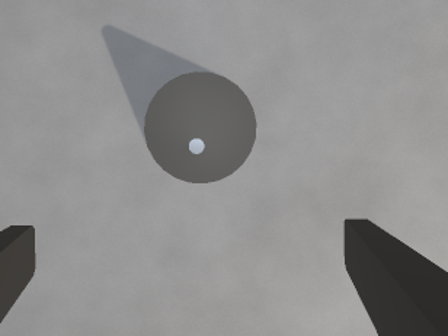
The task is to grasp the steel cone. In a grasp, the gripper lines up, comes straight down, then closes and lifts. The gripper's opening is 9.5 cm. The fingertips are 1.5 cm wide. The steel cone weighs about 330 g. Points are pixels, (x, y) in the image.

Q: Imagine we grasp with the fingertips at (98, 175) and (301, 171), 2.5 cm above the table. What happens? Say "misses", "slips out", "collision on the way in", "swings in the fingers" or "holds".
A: slips out
